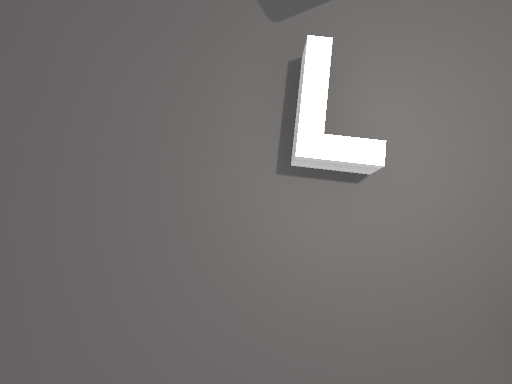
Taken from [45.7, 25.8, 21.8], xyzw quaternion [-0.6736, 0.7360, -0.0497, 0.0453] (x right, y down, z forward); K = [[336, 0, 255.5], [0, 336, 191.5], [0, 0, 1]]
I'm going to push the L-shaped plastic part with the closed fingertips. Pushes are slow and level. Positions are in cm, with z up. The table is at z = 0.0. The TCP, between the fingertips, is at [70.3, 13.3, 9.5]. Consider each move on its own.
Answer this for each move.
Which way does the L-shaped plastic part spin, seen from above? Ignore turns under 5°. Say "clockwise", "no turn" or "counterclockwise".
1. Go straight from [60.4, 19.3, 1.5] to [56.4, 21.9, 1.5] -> counterclockwise
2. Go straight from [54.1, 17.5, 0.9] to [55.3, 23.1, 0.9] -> counterclockwise
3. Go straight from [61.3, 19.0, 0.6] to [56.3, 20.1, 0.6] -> no turn
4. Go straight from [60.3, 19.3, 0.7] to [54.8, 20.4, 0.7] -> no turn
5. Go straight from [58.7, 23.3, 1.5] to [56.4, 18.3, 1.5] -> clockwise
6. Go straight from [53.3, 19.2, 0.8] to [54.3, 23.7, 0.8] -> counterclockwise
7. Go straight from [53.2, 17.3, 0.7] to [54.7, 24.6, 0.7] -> counterclockwise
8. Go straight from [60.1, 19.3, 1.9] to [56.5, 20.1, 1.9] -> no turn
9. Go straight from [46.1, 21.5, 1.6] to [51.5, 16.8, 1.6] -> counterclockwise
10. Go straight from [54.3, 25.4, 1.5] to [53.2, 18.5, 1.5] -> clockwise
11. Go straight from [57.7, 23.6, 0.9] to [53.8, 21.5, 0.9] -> clockwise
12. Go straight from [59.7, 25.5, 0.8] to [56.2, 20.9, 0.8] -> clockwise
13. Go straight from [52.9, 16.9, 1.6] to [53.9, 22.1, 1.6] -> counterclockwise
